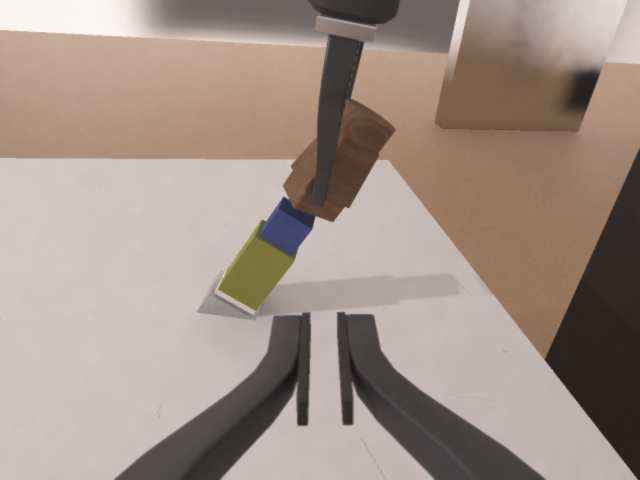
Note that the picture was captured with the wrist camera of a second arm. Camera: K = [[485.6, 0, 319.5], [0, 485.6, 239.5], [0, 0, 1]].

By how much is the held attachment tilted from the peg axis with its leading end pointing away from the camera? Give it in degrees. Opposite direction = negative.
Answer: -5
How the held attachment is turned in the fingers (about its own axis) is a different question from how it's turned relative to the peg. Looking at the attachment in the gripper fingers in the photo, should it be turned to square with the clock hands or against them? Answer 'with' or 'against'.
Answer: with
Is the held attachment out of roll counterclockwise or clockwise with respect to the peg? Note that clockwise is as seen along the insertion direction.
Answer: Counterclockwise
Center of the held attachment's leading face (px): (307, 203)
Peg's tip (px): (297, 212)
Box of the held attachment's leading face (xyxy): [281, 184, 334, 223]
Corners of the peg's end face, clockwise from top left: (283, 196), (315, 216), (312, 229), (278, 208)
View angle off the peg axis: 62°
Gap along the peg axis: 9.4 mm
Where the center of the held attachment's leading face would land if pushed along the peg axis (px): (299, 215)
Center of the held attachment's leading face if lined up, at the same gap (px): (306, 201)
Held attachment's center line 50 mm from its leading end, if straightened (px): (357, 135)
